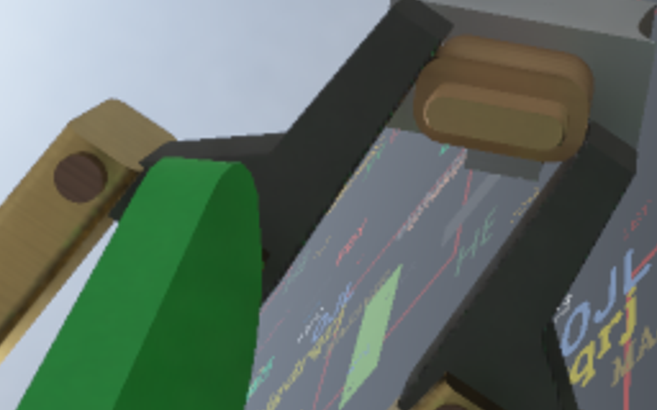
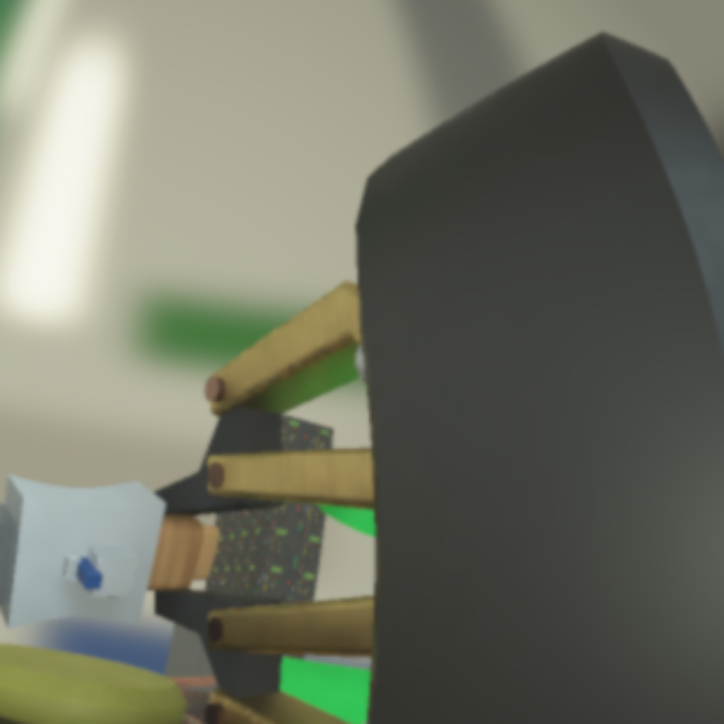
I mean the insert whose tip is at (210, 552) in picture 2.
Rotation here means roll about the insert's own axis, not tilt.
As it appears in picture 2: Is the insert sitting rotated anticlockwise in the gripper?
no

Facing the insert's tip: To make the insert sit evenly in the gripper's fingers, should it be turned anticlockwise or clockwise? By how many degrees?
25° clockwise

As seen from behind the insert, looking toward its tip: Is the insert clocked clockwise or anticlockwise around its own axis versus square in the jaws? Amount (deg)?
25° clockwise

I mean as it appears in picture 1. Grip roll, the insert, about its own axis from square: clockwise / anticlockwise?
anticlockwise
